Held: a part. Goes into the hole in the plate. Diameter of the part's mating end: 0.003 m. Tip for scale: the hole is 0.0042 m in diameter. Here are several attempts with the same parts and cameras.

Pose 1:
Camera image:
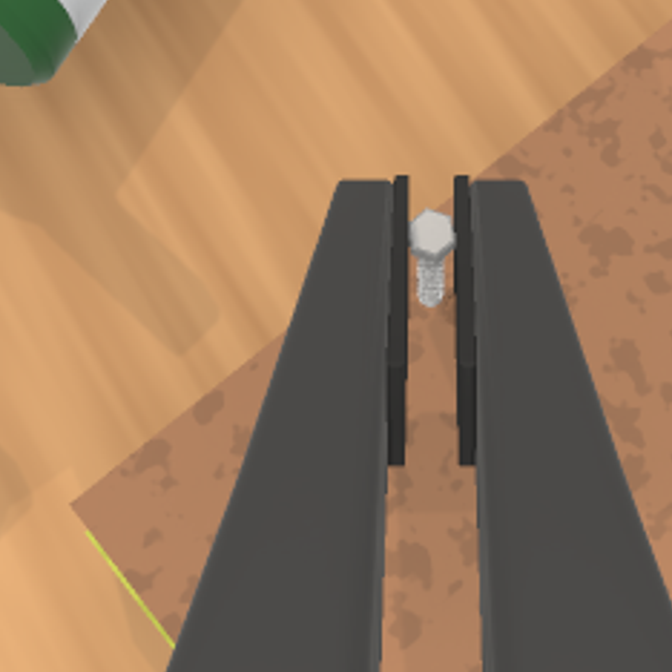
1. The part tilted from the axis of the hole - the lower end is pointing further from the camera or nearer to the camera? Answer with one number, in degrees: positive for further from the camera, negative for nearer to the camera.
4

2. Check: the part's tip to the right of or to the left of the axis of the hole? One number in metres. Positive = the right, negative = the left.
-0.0038

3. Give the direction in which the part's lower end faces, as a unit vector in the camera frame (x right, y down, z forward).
[-0.03, 0.38, 0.93]

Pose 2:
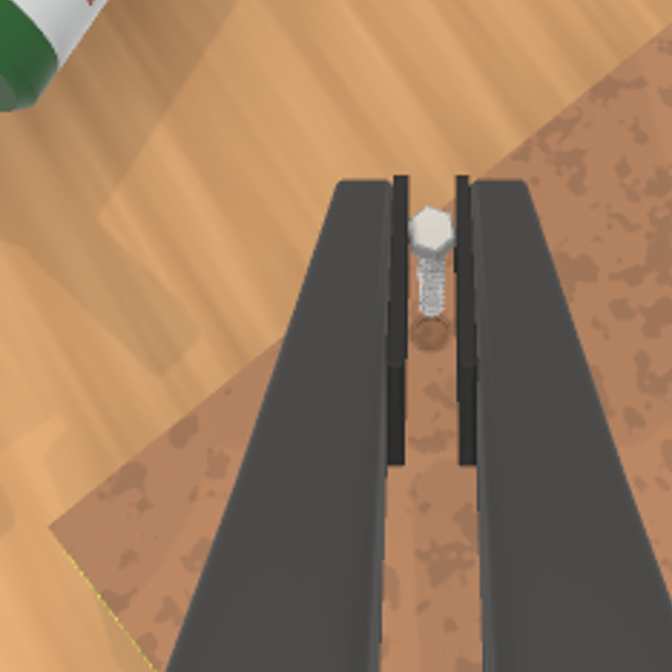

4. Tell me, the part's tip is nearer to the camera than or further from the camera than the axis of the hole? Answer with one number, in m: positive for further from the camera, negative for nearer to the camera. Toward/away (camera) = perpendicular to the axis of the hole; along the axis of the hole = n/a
0.0000

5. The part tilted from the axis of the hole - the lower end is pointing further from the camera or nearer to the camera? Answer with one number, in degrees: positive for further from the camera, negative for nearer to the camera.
0

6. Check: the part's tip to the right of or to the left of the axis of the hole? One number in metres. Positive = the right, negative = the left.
0.0000

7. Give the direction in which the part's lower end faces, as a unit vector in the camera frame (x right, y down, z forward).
[-0.02, 0.43, 0.90]

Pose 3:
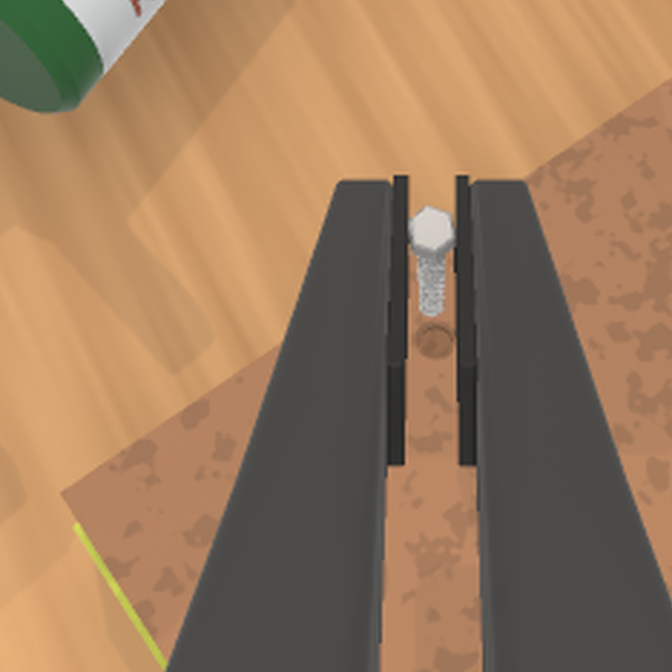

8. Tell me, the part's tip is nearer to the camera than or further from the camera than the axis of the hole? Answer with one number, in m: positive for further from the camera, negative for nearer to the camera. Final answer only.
-0.0036

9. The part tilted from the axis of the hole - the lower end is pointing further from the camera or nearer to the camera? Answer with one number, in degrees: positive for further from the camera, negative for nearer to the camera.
3

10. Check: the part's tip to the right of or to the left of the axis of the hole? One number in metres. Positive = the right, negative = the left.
-0.0008

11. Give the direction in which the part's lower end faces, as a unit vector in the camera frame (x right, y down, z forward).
[-0.02, 0.43, 0.90]

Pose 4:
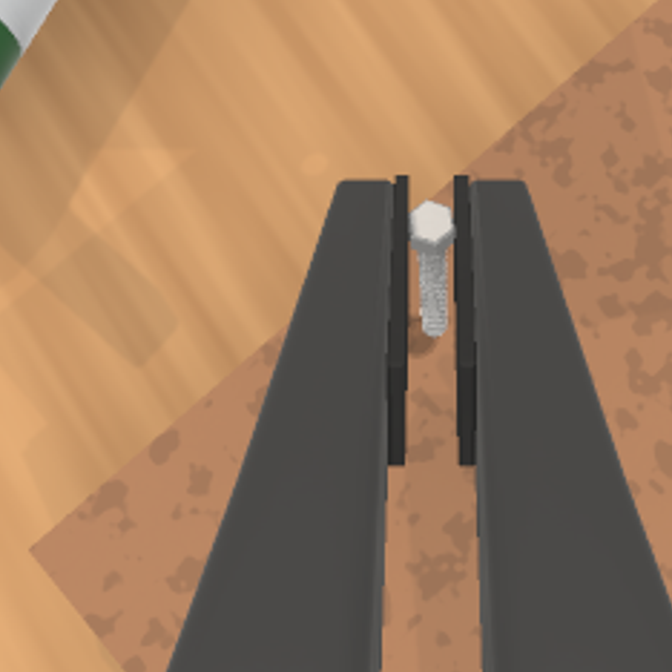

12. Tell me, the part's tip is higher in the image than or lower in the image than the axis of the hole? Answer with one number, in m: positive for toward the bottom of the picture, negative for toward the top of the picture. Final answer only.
0.0000

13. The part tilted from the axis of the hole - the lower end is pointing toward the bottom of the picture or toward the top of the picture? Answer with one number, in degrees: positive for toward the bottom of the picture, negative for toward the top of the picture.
11

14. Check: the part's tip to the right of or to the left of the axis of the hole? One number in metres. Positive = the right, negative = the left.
0.0021

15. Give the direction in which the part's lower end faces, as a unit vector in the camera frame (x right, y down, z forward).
[-0.01, 0.54, 0.84]

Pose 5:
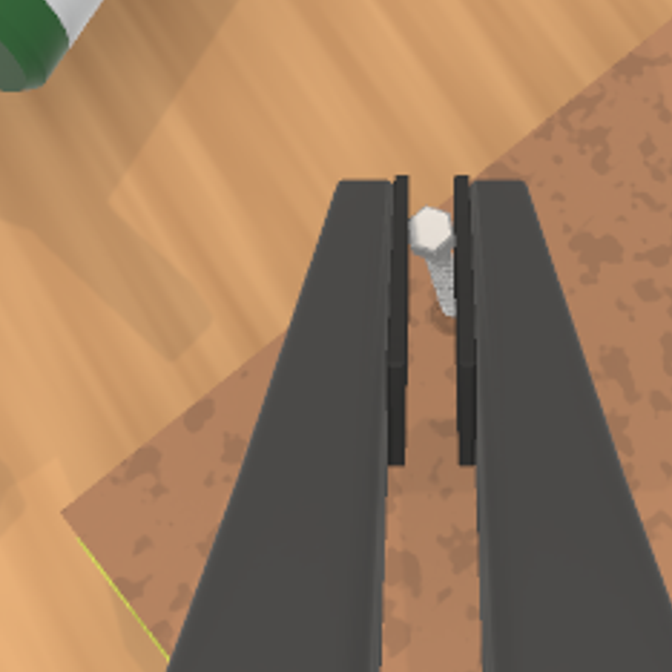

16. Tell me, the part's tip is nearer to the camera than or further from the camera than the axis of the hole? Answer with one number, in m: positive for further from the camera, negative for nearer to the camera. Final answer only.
-0.0006

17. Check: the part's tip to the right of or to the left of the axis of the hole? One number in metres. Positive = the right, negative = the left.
0.0001

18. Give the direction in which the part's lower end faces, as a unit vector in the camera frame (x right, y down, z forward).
[0.08, 0.43, 0.90]

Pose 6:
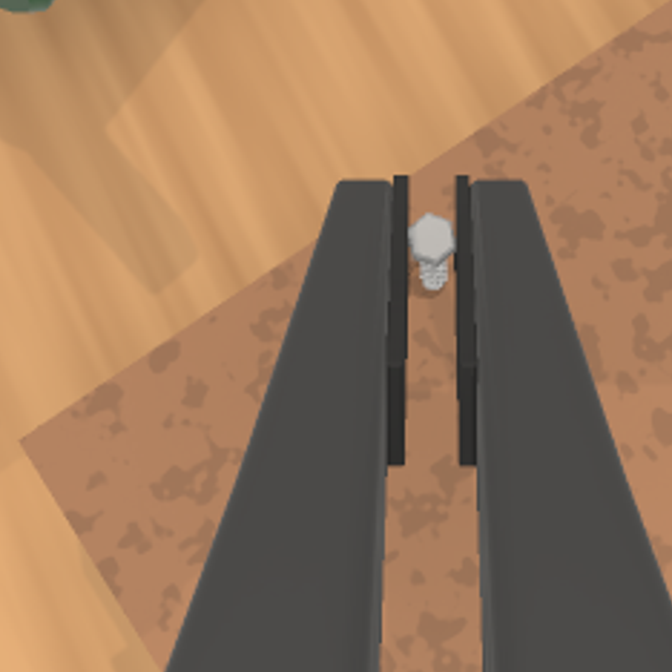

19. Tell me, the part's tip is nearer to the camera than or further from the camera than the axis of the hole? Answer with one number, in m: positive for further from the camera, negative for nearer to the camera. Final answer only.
-0.0007

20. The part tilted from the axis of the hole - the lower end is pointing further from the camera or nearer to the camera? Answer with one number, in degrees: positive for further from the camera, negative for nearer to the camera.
6

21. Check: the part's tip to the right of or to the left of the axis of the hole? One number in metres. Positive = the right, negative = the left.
0.0009

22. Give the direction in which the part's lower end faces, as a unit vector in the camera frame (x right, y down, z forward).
[-0.01, 0.29, 0.96]

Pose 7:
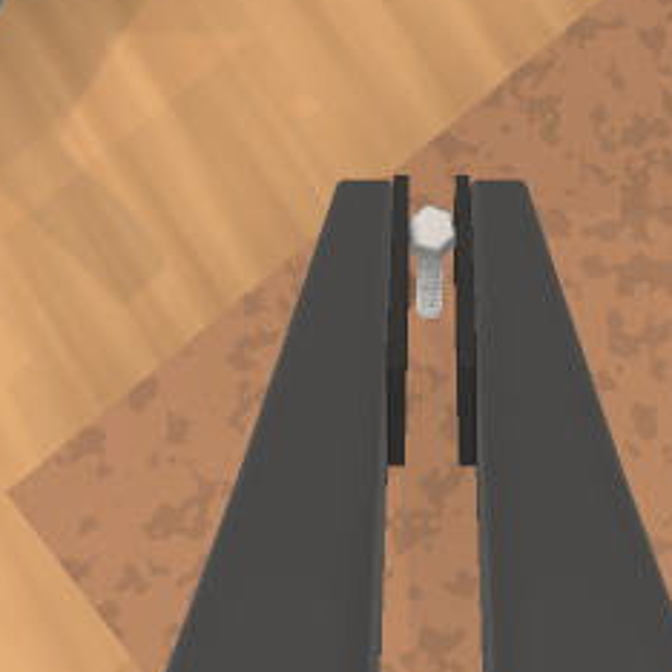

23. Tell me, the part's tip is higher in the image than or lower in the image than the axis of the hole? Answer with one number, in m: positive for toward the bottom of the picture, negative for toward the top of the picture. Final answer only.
0.0025

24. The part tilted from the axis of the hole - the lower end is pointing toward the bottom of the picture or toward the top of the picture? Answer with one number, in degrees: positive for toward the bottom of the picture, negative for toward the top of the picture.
9

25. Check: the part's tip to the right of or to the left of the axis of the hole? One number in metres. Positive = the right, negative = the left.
0.0037

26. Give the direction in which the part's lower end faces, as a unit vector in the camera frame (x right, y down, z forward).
[-0.03, 0.44, 0.90]

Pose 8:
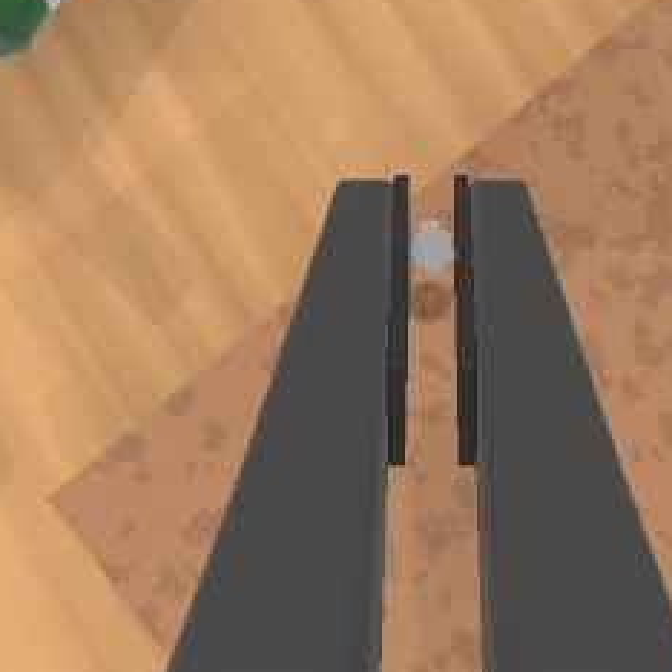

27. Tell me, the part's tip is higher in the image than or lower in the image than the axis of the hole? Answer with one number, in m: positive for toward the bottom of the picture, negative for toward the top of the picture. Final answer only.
-0.0066

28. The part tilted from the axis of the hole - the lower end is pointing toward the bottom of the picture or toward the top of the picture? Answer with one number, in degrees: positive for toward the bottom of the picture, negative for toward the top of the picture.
-17

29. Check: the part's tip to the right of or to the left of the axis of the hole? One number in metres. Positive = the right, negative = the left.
0.0000

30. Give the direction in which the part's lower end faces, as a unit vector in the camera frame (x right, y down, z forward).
[-0.03, 0.04, 1.00]
